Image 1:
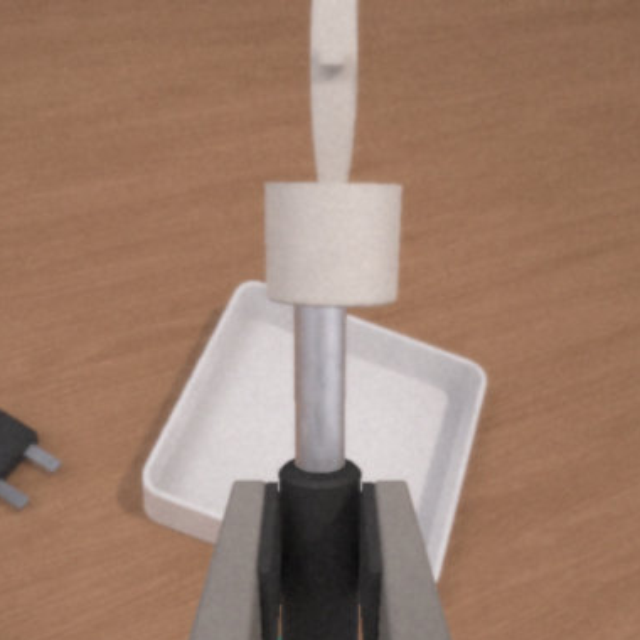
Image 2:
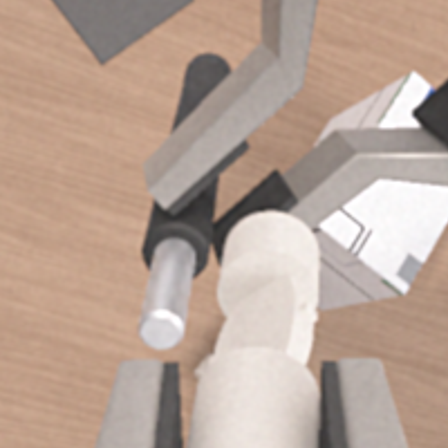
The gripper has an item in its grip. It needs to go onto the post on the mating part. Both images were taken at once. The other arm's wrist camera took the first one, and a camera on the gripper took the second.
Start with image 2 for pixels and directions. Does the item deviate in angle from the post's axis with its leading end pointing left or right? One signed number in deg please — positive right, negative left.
2
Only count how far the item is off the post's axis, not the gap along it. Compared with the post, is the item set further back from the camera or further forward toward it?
Further forward
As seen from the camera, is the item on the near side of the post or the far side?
near
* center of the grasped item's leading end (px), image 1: [331, 299]
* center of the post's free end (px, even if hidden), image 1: [319, 292]
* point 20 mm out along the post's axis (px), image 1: [319, 107]
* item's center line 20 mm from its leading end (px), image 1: [335, 58]
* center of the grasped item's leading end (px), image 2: [271, 253]
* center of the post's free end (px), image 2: [160, 332]
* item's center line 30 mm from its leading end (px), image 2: [257, 399]
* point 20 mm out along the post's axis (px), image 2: [142, 426]
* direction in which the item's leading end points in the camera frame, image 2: [0.05, -0.50, 0.87]
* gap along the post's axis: 2.6 mm
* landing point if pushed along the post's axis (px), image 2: [272, 243]
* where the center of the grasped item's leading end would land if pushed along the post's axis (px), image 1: [331, 327]
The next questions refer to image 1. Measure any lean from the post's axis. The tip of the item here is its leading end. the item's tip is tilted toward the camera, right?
yes
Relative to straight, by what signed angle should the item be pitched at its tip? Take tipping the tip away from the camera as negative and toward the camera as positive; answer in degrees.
-2°
